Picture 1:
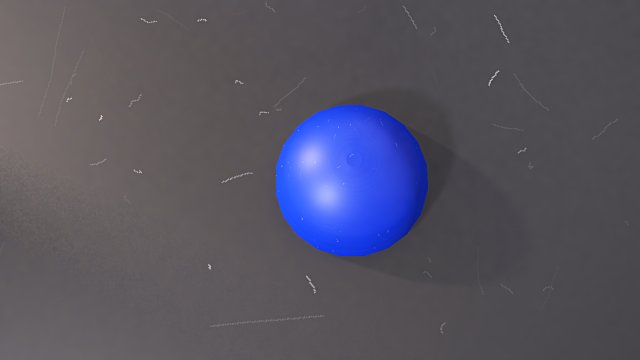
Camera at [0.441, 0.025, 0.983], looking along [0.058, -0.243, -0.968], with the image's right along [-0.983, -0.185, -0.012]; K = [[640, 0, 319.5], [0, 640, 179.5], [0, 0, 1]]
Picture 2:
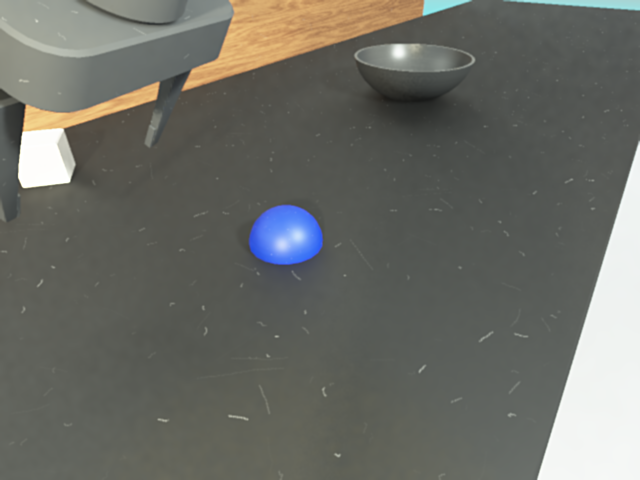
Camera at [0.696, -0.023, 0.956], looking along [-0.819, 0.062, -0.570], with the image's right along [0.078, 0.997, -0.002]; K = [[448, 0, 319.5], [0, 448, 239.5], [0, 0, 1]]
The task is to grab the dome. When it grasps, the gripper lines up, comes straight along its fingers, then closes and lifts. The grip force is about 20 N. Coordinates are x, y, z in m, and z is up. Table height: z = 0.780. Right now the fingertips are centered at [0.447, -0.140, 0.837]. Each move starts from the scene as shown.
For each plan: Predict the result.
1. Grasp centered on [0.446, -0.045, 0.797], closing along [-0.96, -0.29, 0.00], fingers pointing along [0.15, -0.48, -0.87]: A finger catches its edge, and pushes it aside.
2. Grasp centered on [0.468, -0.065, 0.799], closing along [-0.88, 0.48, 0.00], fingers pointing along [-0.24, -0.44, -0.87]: The fingers miss it, and close on air.
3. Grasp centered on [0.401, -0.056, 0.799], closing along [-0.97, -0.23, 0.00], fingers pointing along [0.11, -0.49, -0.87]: A finger hits the dome on the way in.
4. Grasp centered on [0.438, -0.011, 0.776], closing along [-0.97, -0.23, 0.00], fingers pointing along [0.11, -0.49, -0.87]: A finger hits the table on the way in.
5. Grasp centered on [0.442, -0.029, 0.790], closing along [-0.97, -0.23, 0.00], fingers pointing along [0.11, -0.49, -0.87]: It's held firmly, and lifts cleanly.
